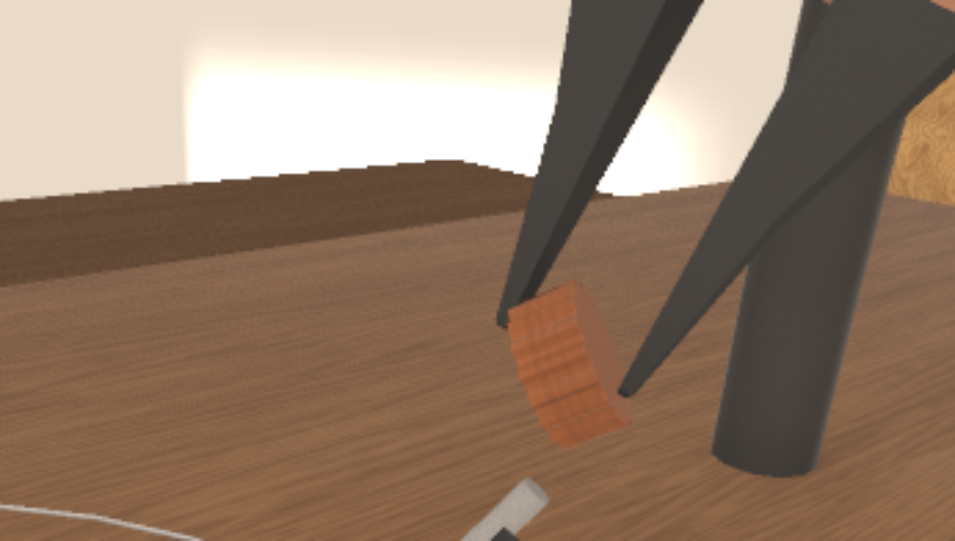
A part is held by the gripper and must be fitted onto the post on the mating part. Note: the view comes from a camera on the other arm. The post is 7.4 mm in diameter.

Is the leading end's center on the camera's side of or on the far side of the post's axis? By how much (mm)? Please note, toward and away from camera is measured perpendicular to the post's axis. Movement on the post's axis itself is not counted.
Can't tell exactly from this view: probably between 6.0 mm to the far side and 16.0 mm to the far side. I'd look again from closer, or from another side.
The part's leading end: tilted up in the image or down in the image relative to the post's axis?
up
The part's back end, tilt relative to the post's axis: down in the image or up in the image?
down
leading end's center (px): (540, 377)
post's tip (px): (537, 490)
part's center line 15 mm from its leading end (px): (602, 353)
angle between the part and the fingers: 39.9°
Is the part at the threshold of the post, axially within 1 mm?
no
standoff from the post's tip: 15.3 mm
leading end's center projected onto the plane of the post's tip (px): (493, 424)
